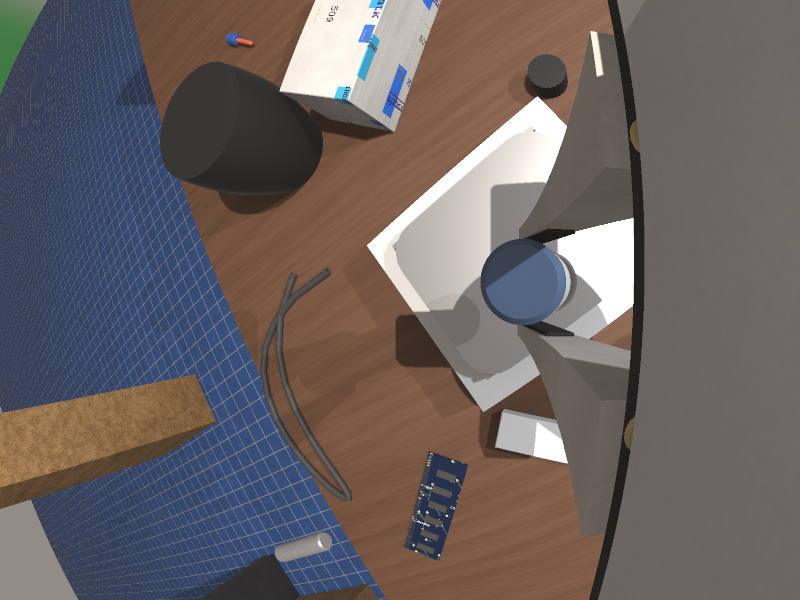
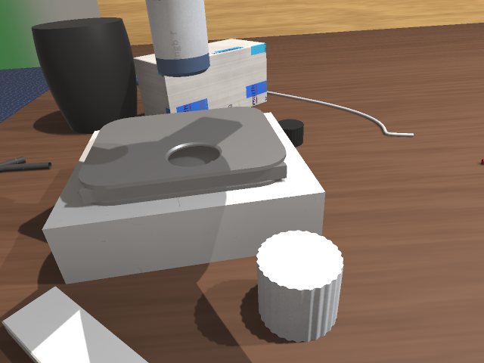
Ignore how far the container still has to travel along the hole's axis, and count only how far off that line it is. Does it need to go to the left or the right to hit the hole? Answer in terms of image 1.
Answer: left
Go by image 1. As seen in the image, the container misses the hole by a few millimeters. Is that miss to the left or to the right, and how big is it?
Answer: To the right, 1.6 mm
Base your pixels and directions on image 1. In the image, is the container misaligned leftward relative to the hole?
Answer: No
